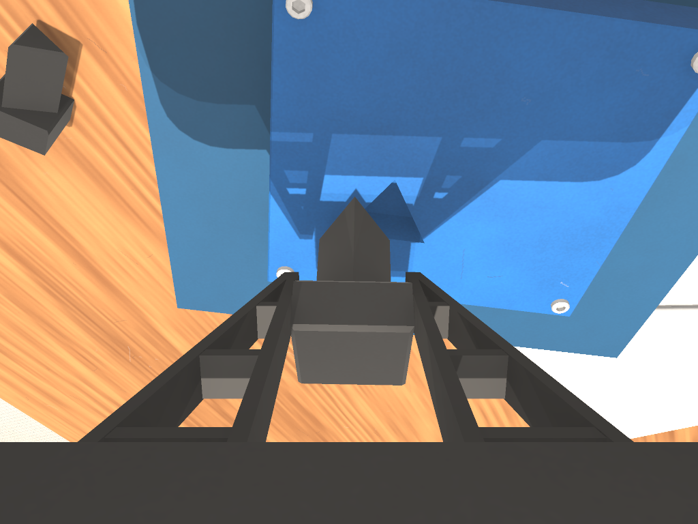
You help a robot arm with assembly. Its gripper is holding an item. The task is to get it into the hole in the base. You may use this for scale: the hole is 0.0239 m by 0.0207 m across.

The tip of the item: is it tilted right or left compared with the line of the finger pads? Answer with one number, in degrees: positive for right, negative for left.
1

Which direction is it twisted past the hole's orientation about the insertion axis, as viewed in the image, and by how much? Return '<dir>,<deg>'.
counterclockwise,6

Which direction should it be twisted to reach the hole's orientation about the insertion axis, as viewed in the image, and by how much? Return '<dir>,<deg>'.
clockwise,6

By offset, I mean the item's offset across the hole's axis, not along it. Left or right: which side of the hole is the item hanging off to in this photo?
left

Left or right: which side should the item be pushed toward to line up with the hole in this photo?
right

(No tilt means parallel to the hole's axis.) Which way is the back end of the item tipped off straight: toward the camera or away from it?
The back end is tipped away from the camera.
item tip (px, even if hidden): (354, 223)
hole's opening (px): (386, 219)
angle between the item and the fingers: 36 degrees
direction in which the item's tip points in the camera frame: [0.02, -0.78, 0.62]
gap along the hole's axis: 1.9 mm
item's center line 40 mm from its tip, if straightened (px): (346, 345)
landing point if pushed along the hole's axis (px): (355, 218)
